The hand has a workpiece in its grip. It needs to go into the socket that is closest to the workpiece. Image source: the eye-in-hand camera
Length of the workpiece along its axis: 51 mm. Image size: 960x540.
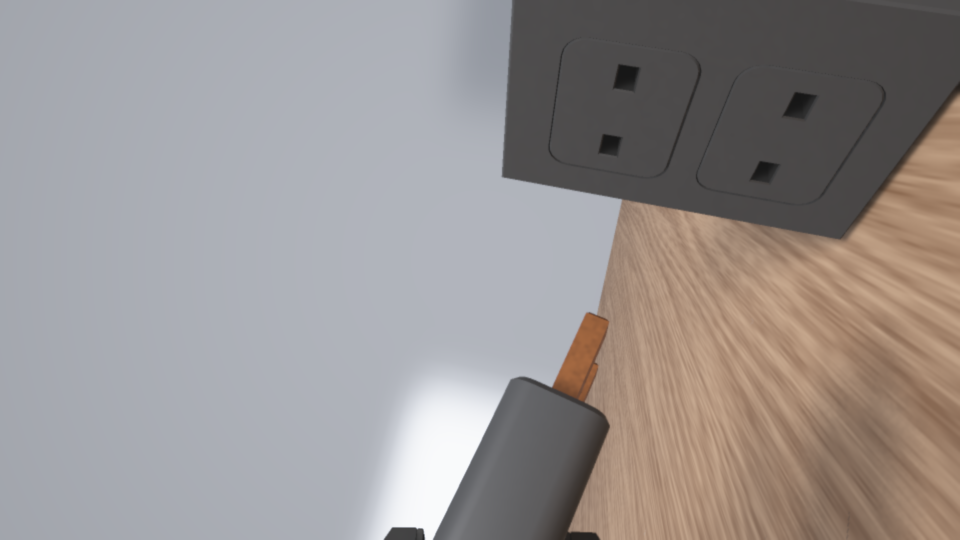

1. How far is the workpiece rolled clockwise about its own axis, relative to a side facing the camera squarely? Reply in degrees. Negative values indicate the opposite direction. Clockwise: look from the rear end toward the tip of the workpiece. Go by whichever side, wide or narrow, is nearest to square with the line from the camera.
-4.3
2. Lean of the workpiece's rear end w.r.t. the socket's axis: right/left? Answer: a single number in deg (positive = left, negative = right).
13.9
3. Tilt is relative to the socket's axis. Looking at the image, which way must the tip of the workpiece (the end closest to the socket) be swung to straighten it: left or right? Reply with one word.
left
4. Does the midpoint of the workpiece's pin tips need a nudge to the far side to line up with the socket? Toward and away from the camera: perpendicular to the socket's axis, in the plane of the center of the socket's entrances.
Yes
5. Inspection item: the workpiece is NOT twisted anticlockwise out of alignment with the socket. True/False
False
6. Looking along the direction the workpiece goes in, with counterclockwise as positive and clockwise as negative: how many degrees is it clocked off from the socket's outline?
2.5°
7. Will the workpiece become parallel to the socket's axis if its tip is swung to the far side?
Yes
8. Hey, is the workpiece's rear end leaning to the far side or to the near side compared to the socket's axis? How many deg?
9.6° to the far side
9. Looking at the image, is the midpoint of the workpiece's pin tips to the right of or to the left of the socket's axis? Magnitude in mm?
2 mm right
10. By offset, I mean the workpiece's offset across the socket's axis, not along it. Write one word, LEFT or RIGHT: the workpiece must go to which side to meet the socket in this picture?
LEFT
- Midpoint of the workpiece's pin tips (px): (592, 345)
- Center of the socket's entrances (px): (617, 114)
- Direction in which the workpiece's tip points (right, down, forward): [0.45, -0.81, 0.39]
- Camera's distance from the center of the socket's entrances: 17.0 cm
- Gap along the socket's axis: 72 mm
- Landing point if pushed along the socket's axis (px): (630, 96)
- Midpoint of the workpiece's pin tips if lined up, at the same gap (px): (577, 359)
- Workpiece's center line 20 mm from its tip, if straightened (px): (576, 449)
